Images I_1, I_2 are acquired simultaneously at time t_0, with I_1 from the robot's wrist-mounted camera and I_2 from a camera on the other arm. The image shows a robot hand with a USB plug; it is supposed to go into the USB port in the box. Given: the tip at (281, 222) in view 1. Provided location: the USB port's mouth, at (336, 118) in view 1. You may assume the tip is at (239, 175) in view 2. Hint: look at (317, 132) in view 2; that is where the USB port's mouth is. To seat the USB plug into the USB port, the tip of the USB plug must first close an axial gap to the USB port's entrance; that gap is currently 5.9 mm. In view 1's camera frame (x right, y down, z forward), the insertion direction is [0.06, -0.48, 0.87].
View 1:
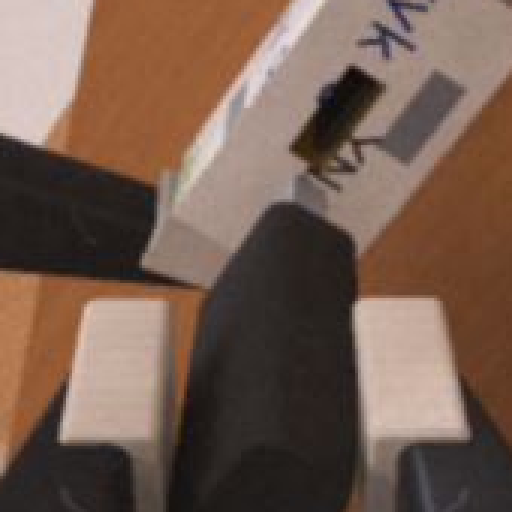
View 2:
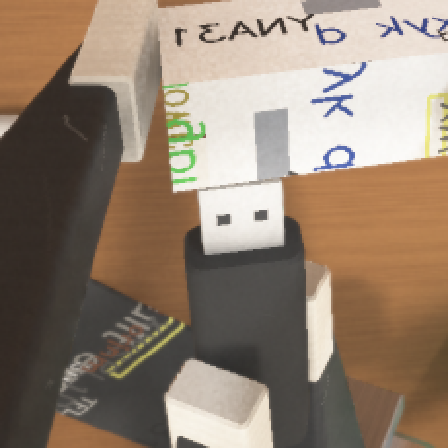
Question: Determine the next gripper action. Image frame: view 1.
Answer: Roll the USB plug 2° clockwise, as seen from its back end. Shift the USB plug 5.5 mm right and 9.9 mm closer to the camera. Then slide it straight in.

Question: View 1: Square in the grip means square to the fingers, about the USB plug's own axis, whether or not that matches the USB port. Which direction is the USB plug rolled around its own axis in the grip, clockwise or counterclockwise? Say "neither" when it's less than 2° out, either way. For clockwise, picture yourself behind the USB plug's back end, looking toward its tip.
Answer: Clockwise
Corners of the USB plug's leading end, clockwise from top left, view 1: (292, 170), (328, 190), (270, 272), (235, 253)
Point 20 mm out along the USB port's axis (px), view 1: (335, 203)
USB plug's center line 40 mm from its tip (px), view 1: (262, 447)
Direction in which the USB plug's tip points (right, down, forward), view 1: [0.06, -0.48, 0.87]
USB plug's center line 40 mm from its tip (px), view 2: (252, 378)
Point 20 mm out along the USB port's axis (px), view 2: (319, 244)
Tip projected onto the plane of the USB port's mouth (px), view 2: (236, 140)
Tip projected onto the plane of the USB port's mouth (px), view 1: (283, 197)
